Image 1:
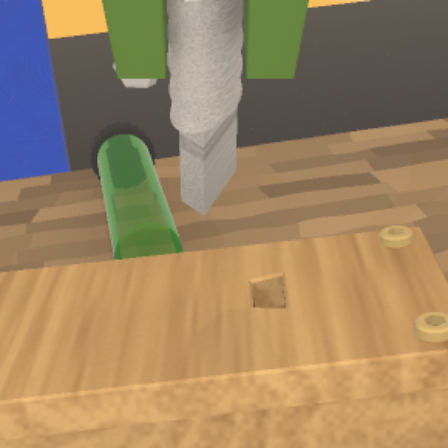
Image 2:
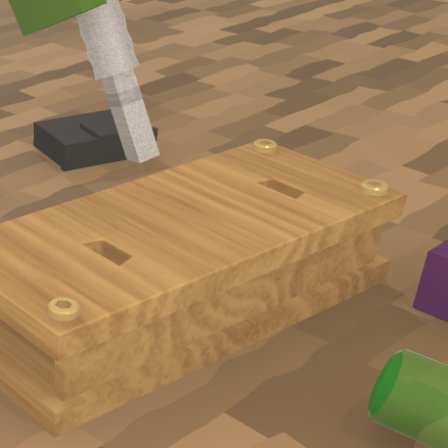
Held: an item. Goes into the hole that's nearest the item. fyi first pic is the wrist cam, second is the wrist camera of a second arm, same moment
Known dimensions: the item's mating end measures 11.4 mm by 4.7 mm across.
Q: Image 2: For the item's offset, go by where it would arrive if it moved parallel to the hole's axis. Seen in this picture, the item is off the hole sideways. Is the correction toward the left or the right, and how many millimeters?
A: Toward the left, 5.6 mm
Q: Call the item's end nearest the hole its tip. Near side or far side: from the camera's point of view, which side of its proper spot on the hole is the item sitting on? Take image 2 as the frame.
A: Far side
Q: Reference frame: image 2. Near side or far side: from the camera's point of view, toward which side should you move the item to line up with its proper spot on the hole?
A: Near side
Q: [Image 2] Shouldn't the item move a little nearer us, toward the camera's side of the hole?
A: Yes
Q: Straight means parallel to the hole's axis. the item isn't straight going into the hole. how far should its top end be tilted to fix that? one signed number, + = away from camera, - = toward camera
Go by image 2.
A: -14°
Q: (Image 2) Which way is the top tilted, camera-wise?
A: Away from the camera.
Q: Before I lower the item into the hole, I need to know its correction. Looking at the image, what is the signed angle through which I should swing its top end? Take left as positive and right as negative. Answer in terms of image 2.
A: -22°
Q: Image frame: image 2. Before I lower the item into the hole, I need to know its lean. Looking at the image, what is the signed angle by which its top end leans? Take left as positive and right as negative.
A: 22°
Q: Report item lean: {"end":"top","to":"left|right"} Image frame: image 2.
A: {"end":"top","to":"left"}
